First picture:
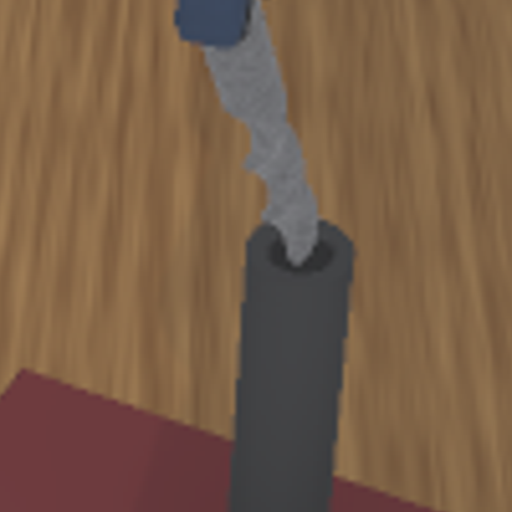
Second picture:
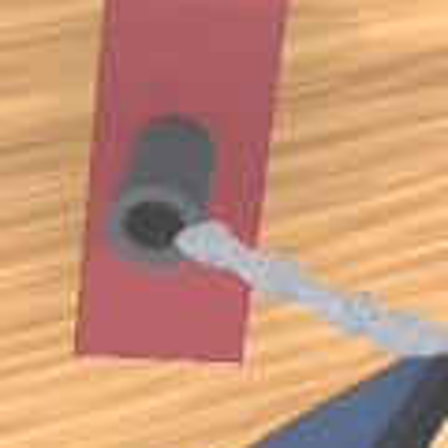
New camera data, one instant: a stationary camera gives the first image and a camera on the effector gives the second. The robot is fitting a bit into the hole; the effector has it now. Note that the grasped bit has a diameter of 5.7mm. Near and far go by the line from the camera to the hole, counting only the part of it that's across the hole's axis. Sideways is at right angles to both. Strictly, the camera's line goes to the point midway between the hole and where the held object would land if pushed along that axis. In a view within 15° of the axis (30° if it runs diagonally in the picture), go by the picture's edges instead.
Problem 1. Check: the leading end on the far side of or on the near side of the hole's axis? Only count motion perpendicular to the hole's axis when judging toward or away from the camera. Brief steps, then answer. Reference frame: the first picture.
The first picture: leading end at (297, 238), hole at (300, 249)
The second picture: leading end at (196, 234), hole at (154, 226)
Let g be the gap along the axis, d the offset away from the first picture's camera, and s the offset to the right in the first picture
s ≈ -0.4 mm
In the first picture it looks 1.1 mm out along the axis: 0.78 g + 0.63 d = 1.1
In the second picture it looks 4.7 mm across the axis (right is positive): -0.89 d - 0.45 s = 4.7
Solving: g = 5.5 mm, d = -5.1 mm
Answer: near side
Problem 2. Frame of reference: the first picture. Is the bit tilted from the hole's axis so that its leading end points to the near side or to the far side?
far side
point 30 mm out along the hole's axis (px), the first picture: (320, 13)
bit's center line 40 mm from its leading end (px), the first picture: (250, 87)
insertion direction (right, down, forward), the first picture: [-0.07, 0.85, 0.52]
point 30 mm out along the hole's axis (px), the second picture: (132, 311)
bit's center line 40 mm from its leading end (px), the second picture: (397, 330)
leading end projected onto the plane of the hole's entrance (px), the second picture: (198, 221)
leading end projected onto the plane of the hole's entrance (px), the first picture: (294, 280)
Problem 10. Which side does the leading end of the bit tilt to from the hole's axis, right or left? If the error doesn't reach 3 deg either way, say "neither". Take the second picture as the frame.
left
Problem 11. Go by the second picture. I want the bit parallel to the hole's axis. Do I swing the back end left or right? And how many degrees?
left, 32 deg
